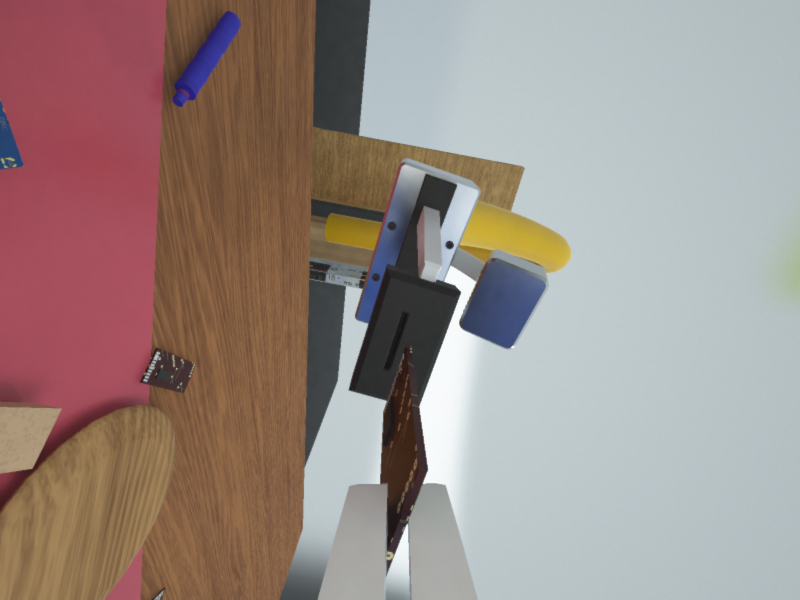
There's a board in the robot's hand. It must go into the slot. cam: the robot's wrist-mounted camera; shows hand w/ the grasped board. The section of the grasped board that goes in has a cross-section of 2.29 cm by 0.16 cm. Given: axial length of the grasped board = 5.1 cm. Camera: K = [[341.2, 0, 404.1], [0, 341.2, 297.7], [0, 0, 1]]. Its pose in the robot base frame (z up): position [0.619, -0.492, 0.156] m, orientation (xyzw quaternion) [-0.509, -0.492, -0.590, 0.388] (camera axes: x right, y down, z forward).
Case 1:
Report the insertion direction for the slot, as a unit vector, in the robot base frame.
[0.00, 1.00, -0.08]

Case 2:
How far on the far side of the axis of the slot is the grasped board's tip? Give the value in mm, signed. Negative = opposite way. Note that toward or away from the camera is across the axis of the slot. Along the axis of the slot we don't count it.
3.0

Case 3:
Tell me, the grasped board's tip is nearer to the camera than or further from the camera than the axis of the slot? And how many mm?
3.0 mm further

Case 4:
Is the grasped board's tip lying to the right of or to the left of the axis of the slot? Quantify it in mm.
0.1 mm right

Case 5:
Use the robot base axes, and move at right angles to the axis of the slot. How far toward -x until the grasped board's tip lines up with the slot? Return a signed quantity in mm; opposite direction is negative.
2.9

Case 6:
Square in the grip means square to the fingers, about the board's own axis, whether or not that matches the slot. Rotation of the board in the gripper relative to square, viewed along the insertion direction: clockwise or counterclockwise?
Clockwise

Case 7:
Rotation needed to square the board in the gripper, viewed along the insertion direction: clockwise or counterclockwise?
Counterclockwise

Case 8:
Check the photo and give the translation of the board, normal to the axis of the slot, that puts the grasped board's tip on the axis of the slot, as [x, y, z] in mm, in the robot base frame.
[-2.9, -0.1, -0.7]

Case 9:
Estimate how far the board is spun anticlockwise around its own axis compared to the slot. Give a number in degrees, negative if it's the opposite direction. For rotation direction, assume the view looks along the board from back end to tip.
0.0
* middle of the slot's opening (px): [395, 342]
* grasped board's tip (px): [396, 379]
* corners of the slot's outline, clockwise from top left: [402, 312], [407, 314], [388, 370], [383, 369]
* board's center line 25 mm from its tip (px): [398, 429]
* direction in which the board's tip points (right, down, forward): [-0.03, -0.24, 0.97]
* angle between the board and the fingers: 2.6°
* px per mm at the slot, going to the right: 2.7
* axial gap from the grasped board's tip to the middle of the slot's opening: 24.3 mm
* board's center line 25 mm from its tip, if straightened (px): [398, 428]
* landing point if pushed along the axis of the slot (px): [395, 349]
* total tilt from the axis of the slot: 0.4°
